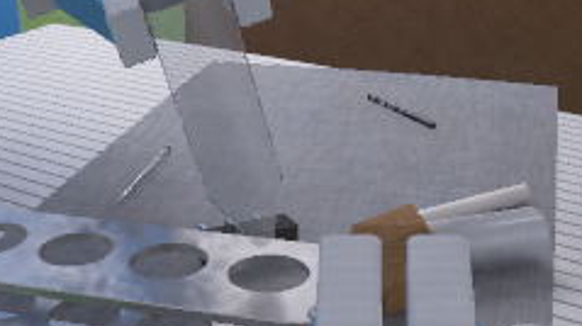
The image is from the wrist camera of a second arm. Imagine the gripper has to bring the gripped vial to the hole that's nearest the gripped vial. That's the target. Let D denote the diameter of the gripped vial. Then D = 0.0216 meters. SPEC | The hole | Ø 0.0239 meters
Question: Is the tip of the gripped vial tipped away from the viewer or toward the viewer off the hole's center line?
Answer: Away
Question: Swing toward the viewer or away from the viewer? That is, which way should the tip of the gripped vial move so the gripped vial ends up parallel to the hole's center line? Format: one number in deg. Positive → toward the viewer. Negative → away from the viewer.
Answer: 7
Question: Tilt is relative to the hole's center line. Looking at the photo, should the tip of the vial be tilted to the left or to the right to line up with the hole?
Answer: To the left.
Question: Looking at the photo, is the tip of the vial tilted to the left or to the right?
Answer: To the right.
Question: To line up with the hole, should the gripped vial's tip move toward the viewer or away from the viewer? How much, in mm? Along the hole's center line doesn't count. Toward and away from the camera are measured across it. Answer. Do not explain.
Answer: 2 mm toward
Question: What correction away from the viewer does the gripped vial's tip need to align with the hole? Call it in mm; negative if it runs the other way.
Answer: -2
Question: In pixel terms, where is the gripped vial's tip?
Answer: (264, 241)
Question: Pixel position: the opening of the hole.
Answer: (268, 272)
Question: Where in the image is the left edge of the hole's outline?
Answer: (227, 273)
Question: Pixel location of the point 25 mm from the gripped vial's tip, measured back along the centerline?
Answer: (239, 167)
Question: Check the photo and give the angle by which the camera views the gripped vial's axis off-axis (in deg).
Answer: 59
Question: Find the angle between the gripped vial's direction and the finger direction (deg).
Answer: 90
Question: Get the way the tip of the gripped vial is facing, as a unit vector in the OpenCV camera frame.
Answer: [0.21, 0.80, 0.56]
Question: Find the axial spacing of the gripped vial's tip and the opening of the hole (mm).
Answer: 9
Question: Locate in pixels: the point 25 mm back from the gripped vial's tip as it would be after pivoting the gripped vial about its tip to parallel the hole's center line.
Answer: (262, 159)
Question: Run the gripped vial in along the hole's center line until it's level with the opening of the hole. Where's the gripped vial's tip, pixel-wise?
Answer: (264, 270)
